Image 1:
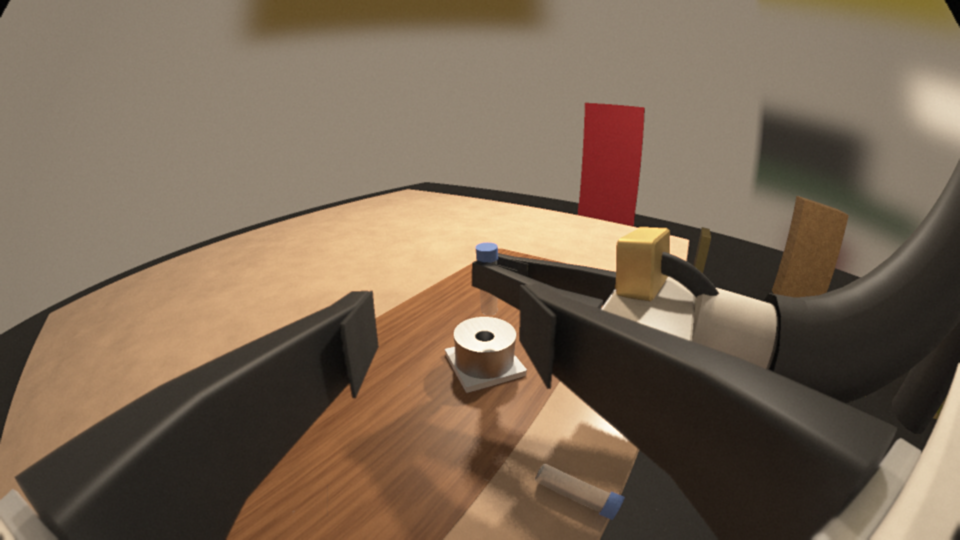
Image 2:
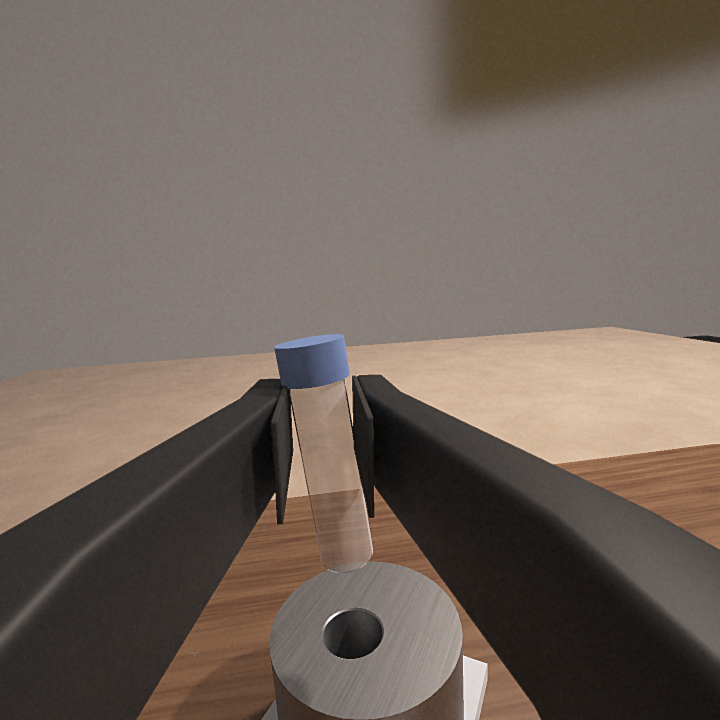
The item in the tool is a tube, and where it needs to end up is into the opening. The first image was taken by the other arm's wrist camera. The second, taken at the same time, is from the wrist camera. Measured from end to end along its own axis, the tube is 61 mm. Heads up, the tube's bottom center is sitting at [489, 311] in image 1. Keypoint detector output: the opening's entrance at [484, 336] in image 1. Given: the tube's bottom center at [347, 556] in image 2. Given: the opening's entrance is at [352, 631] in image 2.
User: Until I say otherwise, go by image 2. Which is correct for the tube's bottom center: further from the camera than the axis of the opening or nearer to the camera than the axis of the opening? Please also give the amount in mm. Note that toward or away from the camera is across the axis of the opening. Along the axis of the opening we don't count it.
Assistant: 4.6 mm nearer
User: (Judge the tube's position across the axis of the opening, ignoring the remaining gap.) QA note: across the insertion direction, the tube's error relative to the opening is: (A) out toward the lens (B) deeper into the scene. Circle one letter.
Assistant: A
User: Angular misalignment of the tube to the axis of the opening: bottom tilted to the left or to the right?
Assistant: right
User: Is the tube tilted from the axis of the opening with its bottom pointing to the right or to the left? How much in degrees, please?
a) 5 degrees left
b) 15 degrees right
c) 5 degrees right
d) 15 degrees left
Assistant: c
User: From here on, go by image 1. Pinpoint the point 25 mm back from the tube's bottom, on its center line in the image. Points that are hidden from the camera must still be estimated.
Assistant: [488, 286]
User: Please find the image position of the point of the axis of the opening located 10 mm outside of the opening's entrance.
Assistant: [484, 327]
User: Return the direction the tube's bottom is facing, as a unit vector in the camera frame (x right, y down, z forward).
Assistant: [0.05, 0.88, 0.47]
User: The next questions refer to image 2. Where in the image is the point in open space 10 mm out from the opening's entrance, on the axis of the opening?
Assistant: [350, 602]
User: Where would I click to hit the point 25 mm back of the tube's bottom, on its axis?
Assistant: [332, 474]
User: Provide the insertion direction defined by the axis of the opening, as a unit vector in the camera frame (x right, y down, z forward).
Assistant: [0.06, 0.98, 0.19]
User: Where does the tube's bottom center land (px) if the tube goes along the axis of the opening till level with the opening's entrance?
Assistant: [354, 644]
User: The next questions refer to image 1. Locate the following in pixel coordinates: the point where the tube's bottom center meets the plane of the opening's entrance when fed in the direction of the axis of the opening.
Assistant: [488, 337]
